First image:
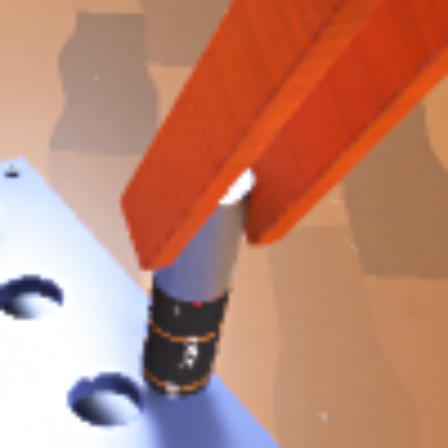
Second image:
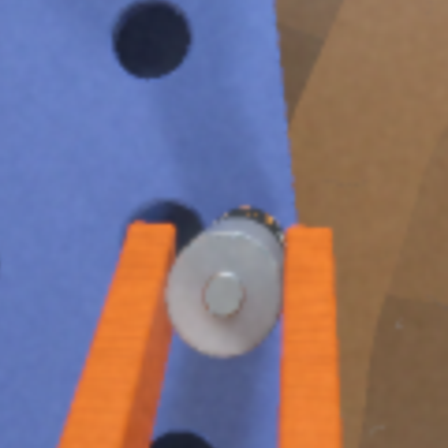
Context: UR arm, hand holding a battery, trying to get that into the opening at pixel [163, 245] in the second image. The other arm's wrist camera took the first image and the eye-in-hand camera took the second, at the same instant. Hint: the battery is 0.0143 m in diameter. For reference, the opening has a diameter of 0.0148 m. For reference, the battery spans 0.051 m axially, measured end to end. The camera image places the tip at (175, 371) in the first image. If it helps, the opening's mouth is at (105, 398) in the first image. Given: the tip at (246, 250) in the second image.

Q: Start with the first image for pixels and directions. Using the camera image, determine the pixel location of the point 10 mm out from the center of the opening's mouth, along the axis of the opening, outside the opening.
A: (107, 363)
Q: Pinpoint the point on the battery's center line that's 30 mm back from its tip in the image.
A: (194, 263)
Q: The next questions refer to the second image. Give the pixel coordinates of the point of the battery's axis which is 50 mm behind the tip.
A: (224, 293)
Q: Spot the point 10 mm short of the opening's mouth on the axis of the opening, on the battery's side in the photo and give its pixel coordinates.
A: (154, 246)
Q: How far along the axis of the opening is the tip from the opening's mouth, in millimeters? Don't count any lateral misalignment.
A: 3 mm
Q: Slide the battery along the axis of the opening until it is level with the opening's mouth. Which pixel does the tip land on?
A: (247, 249)
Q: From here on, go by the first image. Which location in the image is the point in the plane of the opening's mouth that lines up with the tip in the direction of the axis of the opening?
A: (174, 383)
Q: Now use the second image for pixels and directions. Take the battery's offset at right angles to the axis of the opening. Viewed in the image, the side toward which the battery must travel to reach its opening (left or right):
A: Left
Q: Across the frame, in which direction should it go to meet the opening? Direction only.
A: left
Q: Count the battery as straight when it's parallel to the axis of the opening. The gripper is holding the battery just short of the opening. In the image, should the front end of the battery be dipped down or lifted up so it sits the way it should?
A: down
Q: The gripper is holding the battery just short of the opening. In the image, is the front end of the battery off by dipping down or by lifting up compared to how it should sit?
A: up
